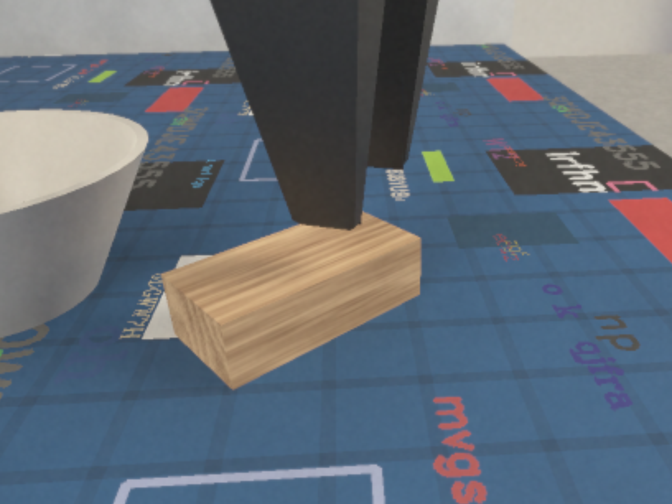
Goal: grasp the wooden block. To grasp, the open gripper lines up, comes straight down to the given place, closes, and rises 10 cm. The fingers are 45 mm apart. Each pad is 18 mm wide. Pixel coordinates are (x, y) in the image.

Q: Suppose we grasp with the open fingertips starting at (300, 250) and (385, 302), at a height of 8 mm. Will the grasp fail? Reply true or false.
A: false
